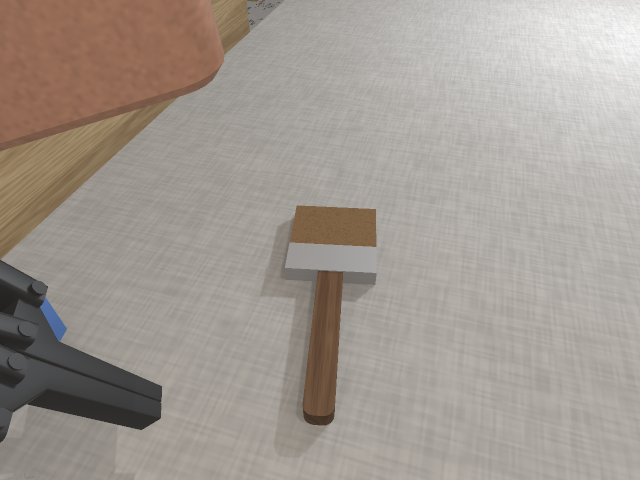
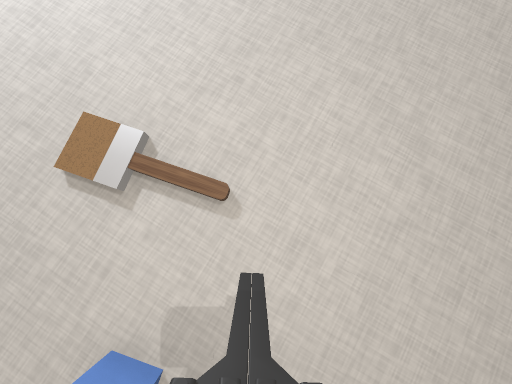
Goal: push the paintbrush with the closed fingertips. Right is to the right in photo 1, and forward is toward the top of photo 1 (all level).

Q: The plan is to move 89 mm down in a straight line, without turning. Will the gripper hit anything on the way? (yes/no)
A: no
